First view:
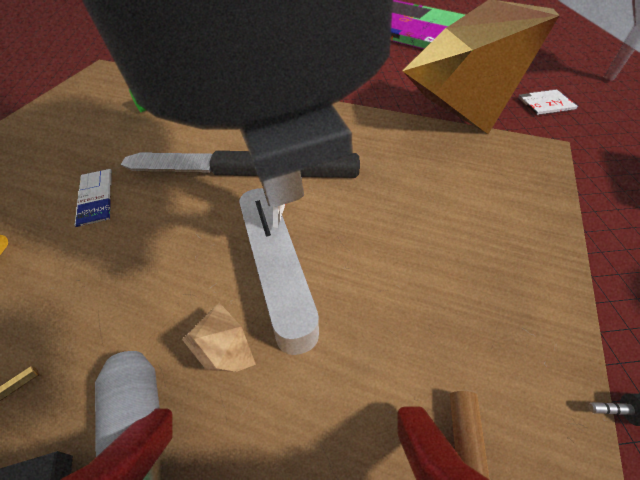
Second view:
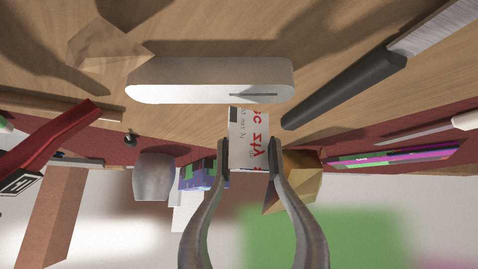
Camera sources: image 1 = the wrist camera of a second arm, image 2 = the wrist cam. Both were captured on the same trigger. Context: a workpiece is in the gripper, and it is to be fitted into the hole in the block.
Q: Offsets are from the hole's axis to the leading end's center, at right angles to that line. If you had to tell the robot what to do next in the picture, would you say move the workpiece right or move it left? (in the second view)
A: I'd say move it right.
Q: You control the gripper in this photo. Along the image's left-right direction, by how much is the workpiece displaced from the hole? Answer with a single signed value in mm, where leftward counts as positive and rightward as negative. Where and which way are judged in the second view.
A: +2 mm
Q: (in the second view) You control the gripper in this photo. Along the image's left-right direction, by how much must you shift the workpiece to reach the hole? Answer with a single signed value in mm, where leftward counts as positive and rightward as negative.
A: -2 mm
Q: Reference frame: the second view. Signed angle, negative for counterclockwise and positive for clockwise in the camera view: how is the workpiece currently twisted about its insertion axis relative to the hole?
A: 28°
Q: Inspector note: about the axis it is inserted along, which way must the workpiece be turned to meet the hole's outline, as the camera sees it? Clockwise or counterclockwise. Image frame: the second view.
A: counterclockwise
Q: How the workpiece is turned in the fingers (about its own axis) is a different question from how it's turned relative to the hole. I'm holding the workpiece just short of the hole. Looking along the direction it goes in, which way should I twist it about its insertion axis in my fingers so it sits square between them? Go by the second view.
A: Counterclockwise
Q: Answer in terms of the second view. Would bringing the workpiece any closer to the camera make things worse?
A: No
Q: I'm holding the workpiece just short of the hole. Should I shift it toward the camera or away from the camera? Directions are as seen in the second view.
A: I should shift it toward the camera.
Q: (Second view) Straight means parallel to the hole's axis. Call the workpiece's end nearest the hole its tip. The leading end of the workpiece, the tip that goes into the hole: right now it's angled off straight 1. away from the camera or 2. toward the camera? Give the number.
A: 2
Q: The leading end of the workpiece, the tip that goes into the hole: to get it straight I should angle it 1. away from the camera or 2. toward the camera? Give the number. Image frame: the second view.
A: 1
